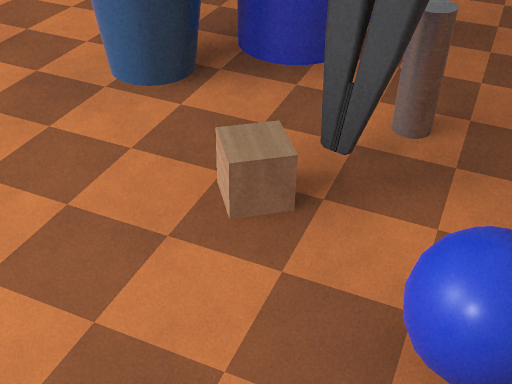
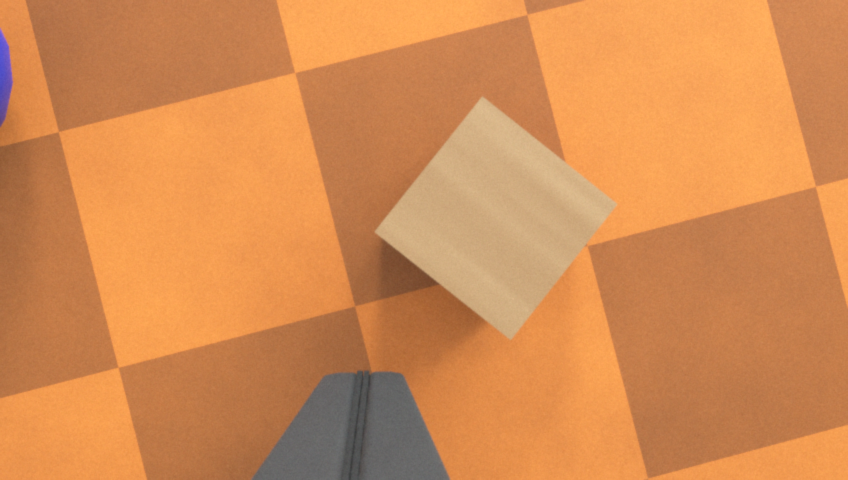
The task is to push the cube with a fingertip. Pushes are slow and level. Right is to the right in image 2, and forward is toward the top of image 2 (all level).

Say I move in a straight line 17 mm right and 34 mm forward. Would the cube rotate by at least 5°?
Yes

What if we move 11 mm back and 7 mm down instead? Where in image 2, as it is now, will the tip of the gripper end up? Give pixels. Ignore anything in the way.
[366, 423]
